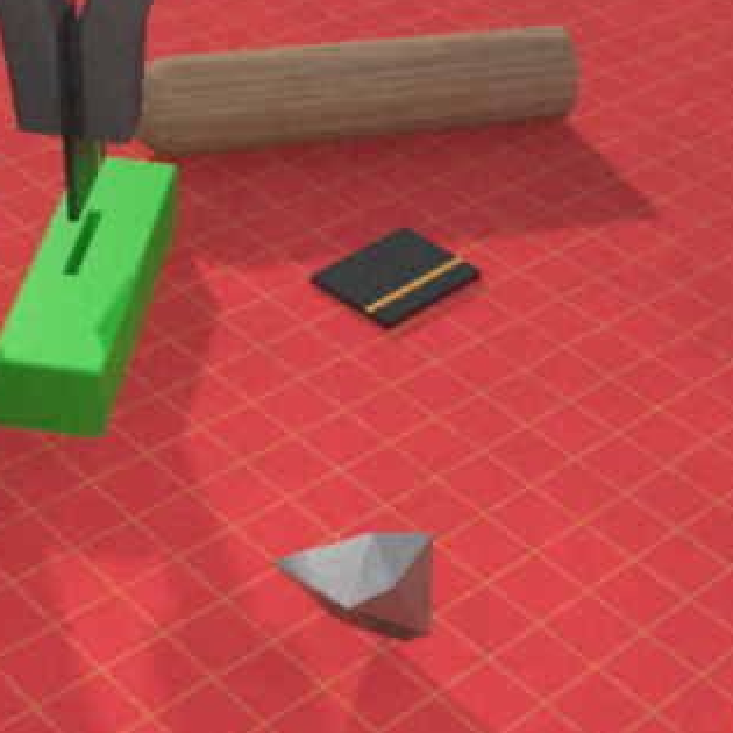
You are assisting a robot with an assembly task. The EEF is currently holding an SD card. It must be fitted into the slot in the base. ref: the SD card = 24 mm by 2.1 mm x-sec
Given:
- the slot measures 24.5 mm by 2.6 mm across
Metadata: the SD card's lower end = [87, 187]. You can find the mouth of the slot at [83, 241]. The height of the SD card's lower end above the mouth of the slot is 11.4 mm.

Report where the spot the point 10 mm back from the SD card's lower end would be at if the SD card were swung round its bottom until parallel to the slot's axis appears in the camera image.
[87, 145]

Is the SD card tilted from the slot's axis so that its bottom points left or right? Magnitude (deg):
Right, 2°

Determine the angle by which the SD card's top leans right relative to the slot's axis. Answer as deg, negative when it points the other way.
-2

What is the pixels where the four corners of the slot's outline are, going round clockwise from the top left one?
[90, 209], [102, 211], [76, 274], [63, 272]

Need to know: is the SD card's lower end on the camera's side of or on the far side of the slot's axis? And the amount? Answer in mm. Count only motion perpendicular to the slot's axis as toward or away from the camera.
Far side, 2.8 mm

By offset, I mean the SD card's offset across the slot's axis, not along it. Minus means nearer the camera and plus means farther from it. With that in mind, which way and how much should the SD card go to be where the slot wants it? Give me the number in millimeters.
-2.8 mm

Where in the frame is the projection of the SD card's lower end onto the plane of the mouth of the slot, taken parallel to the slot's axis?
[88, 233]

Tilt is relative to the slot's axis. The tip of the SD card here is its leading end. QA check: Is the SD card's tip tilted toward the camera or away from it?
The tip is tilted 5° away from the camera.

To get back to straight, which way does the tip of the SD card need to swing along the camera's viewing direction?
Toward the camera

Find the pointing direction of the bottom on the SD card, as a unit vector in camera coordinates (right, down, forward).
[-0.07, 0.73, 0.68]

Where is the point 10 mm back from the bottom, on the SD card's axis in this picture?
[85, 148]
